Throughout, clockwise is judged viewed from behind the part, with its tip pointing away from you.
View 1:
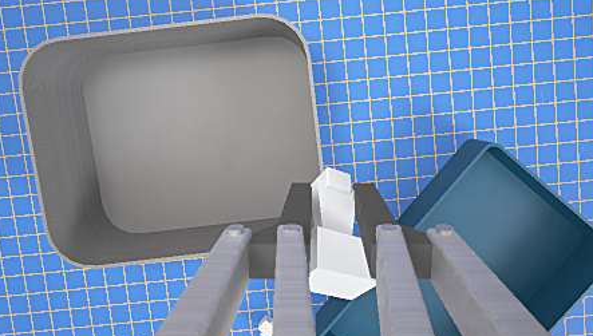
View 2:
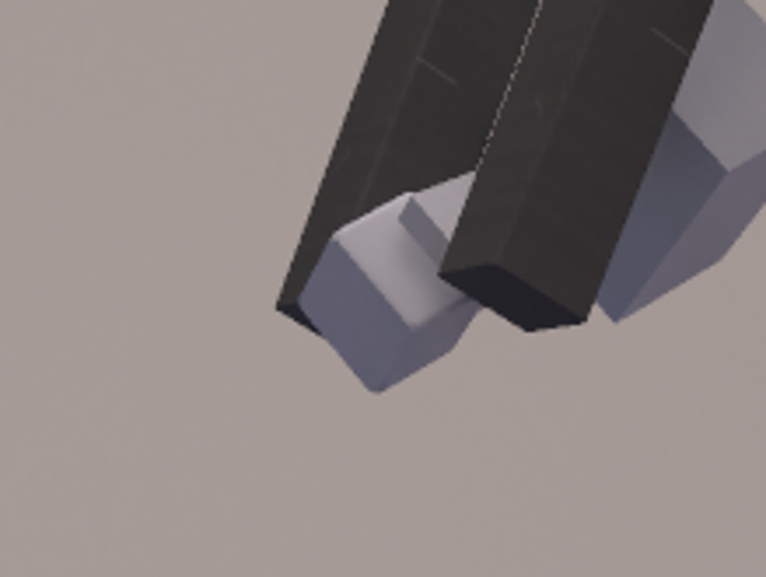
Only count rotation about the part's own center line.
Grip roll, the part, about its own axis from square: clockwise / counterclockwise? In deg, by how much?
28.7° clockwise
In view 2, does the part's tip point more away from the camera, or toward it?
Toward
